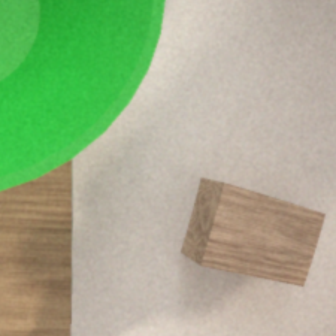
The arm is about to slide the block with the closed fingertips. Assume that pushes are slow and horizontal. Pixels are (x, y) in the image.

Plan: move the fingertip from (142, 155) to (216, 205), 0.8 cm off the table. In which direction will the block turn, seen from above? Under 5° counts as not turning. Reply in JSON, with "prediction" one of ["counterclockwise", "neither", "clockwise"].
{"prediction": "neither"}
